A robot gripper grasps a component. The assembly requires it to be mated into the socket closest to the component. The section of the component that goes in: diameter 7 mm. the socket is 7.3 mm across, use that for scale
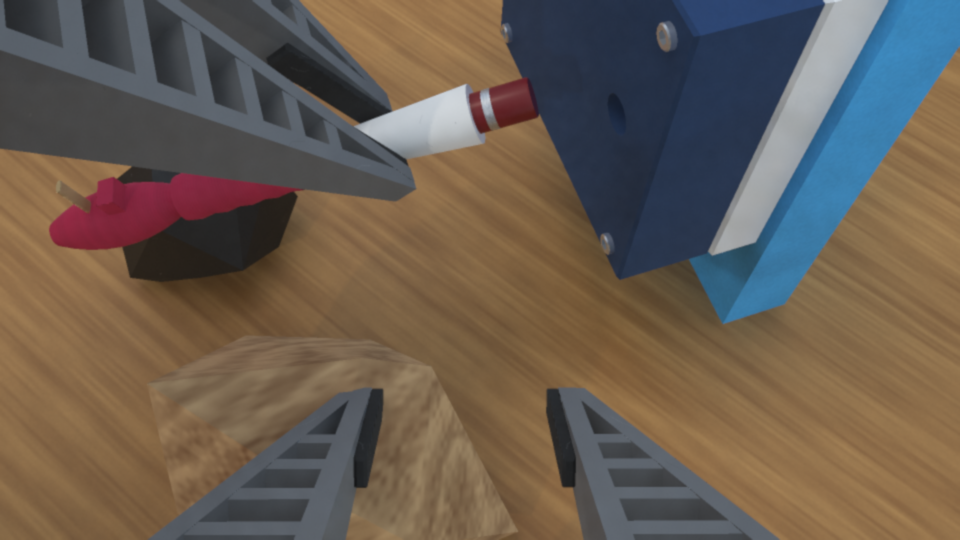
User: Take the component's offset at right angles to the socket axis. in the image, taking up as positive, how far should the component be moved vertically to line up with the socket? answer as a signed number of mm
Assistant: -6.3 mm

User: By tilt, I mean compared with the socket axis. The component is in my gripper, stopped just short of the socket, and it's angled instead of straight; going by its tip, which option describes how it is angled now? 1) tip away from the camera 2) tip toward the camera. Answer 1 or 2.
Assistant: 2

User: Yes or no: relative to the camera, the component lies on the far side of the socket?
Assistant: Yes
